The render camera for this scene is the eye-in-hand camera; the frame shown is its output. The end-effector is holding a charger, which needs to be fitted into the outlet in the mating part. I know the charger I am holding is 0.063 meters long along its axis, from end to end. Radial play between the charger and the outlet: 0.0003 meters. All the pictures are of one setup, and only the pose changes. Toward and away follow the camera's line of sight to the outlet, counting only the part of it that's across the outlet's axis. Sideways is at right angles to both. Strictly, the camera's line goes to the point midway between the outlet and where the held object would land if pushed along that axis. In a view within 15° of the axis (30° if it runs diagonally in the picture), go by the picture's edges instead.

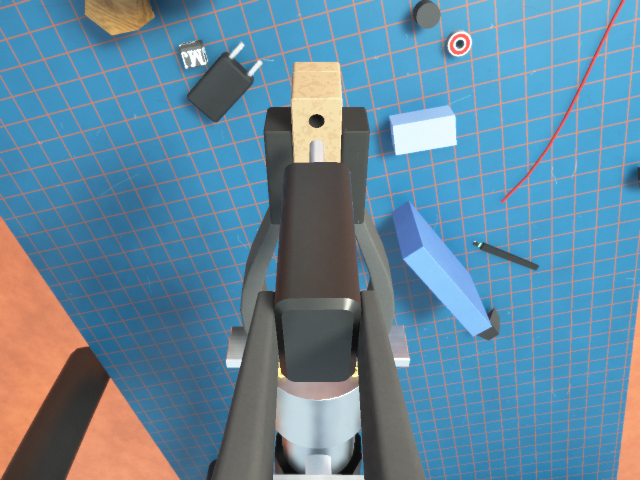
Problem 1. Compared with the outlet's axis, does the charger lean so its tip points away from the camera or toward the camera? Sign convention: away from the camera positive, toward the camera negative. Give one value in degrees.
0
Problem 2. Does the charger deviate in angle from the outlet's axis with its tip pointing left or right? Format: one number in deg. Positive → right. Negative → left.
0
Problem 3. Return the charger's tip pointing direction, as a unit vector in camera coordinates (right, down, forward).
[-0.01, -0.71, 0.70]

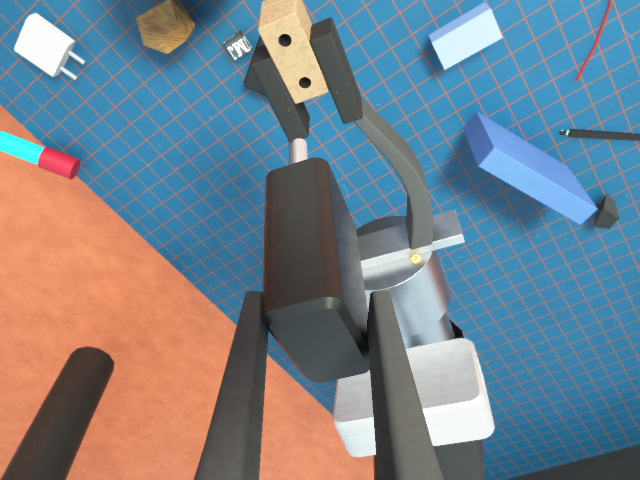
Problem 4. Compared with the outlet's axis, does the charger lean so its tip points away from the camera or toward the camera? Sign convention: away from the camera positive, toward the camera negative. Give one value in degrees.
+1
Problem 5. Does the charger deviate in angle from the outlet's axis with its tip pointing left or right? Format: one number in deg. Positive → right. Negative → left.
-2
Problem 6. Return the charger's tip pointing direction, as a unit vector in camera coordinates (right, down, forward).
[-0.06, -0.73, 0.68]

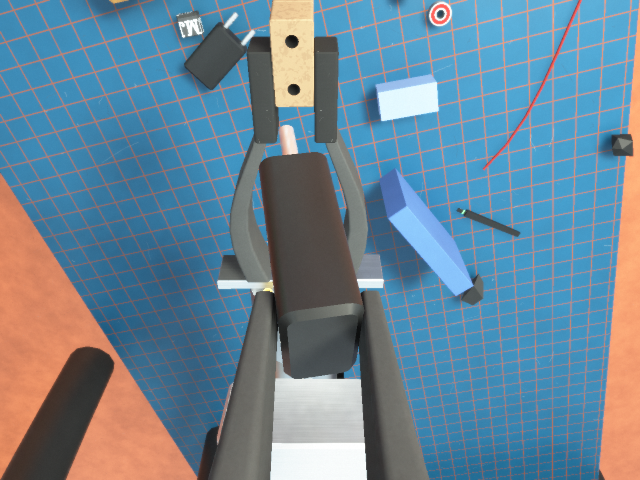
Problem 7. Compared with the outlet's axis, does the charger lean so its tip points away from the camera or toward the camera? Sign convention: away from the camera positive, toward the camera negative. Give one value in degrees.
-6
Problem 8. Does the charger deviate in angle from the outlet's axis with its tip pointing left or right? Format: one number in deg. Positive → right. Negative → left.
-9
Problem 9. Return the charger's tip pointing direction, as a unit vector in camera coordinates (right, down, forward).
[-0.16, -0.78, 0.60]

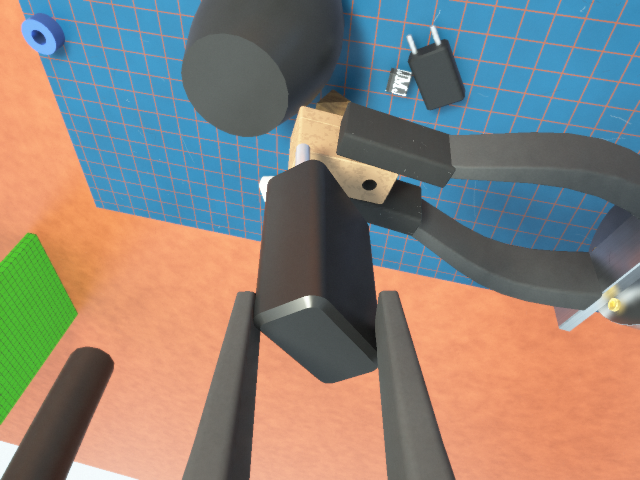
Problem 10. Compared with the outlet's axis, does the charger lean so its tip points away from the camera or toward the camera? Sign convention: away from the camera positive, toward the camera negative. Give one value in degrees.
+4
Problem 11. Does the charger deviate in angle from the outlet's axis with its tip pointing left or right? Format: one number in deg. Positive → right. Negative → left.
-1
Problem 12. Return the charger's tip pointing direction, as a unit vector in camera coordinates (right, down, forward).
[-0.01, -0.71, 0.70]

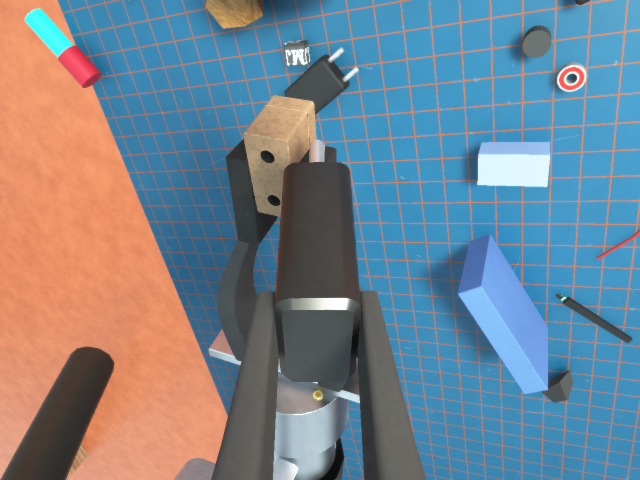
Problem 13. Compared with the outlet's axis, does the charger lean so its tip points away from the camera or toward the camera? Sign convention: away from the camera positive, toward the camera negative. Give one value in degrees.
+11
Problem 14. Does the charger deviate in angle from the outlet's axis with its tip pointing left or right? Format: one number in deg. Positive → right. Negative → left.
-17
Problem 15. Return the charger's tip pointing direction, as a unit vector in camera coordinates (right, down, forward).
[-0.01, -0.71, 0.70]

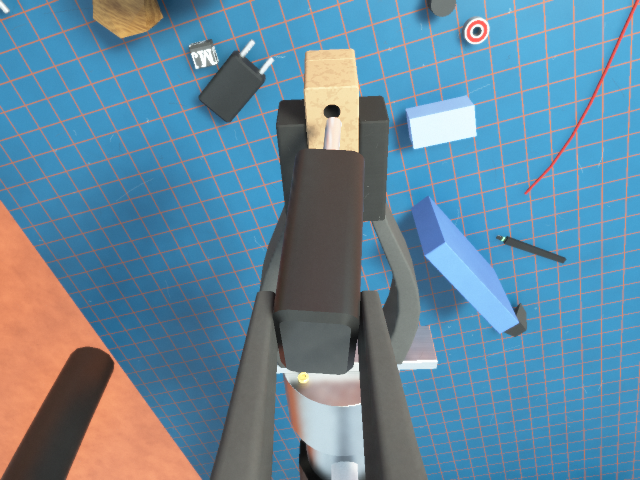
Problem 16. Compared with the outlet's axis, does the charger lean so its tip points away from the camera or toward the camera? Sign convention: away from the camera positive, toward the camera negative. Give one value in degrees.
-9
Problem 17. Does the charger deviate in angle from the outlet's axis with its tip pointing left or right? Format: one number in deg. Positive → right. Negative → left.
+5
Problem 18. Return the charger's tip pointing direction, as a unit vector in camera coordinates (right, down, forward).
[0.08, -0.82, 0.57]

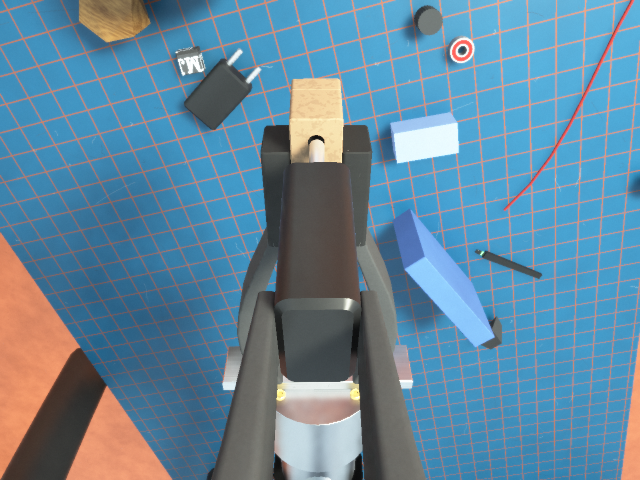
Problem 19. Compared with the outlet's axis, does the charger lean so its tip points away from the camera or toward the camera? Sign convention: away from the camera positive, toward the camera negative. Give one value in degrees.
0
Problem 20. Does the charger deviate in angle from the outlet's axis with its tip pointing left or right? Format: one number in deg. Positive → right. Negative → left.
0
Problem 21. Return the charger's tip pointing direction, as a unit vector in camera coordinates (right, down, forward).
[-0.01, -0.71, 0.70]
